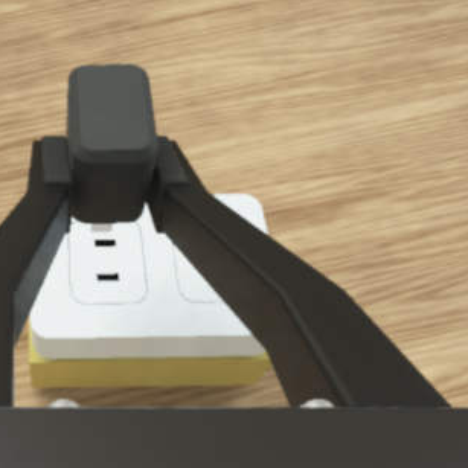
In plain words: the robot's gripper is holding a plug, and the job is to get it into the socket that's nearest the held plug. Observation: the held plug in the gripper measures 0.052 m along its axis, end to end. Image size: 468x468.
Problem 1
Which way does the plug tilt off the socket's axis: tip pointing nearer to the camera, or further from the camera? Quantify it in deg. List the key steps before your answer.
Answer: Tip at x=99, y=211
50 mm back along its center line: x=111, y=110
If it were straight, that would be at x=110, y=110
The difference has a component of 0.0 px nearer to the camera
At about 3.31 px/mm, that's 0.0 / 3.31 = 0.0 mm
Its rear end leans asin(0.0 / 50) = 0° that way
Answer: 0 degrees
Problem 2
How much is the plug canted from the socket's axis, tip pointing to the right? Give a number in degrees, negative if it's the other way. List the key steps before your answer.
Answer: Tip at x=99, y=211
50 mm back along its center line: x=111, y=110
If it were straight, that would be at x=110, y=110
The difference has a component of 1.2 px to the right
At about 4.21 px/mm, that's 1.2 / 4.21 = 0.3 mm
Its rear end leans asin(0.3 / 50) = 0° that way
Answer: 0
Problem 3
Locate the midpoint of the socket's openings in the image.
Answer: x=106, y=259
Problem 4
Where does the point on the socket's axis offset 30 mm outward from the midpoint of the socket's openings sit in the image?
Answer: x=112, y=217
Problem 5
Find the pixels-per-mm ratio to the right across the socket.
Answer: 3.0
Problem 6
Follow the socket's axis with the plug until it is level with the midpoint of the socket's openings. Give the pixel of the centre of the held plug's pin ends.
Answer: x=94, y=259
